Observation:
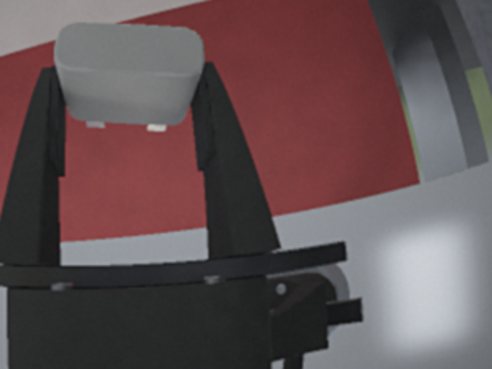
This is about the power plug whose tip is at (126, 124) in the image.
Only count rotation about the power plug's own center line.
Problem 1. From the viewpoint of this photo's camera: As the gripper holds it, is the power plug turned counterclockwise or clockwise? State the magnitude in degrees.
clockwise, 6 degrees

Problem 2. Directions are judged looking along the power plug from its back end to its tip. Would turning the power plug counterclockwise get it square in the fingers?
yes
